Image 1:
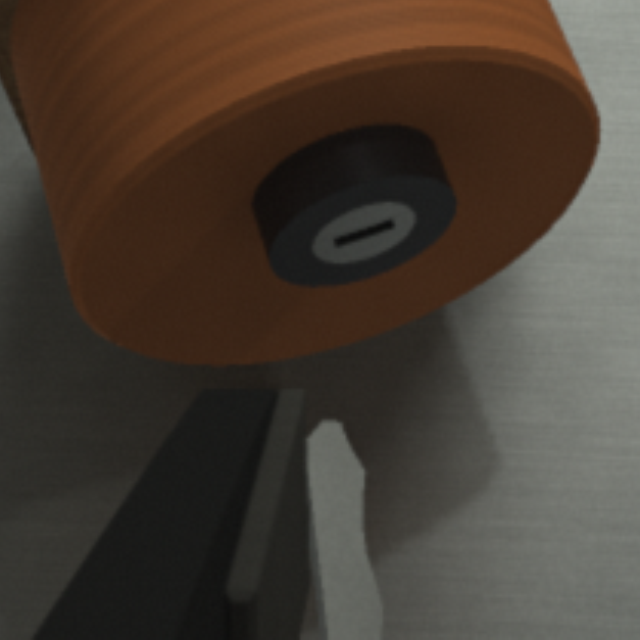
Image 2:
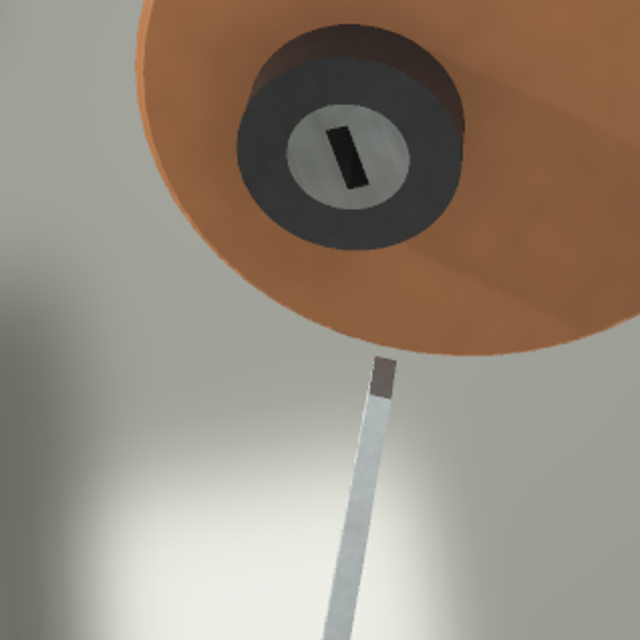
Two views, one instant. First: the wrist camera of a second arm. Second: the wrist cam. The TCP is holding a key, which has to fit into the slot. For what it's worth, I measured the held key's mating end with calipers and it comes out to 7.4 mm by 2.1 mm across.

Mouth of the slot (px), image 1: (364, 233)
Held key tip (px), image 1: (328, 426)
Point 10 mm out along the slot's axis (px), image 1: (388, 301)
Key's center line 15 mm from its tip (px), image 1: (343, 542)
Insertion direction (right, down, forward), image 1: [-0.34, -0.75, 0.57]
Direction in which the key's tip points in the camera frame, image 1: [-0.18, -0.71, 0.68]
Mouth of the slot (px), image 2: (347, 157)
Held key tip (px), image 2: (384, 365)
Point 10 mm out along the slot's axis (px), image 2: (337, 208)
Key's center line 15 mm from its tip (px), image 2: (361, 496)
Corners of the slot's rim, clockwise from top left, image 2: (325, 130), (347, 124), (369, 184), (347, 189)
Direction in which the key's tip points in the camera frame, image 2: [0.21, -0.63, 0.74]
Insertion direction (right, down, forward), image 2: [0.16, -0.48, 0.86]
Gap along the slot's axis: 22 mm
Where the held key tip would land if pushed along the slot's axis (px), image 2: (400, 238)
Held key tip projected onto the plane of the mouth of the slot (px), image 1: (278, 271)
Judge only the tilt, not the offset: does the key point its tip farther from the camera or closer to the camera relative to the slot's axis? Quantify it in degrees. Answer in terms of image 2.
11° closer
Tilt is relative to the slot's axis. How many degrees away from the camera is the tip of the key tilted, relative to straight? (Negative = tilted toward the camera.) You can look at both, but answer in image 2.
-11°
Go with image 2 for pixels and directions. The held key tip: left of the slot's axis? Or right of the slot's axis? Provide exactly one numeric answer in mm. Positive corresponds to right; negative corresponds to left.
7
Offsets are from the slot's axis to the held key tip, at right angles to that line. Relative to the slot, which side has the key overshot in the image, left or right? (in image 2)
Right
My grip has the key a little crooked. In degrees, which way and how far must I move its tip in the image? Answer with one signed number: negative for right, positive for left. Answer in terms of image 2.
2°
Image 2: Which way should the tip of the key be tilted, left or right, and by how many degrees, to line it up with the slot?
Left, 2 degrees
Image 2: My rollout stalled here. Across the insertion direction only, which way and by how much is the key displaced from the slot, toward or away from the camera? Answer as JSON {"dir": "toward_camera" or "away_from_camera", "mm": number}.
{"dir": "away_from_camera", "mm": 9}
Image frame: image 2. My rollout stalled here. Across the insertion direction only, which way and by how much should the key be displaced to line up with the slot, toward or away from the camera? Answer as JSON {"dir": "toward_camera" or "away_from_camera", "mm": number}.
{"dir": "toward_camera", "mm": 9}
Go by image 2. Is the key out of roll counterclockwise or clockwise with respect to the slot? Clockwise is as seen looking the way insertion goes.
Clockwise
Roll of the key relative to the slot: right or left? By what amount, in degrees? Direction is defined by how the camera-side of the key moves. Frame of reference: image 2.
27° right
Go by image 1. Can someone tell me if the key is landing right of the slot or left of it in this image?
It's landing left of it.
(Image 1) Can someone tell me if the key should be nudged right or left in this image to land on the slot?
It should be nudged right.
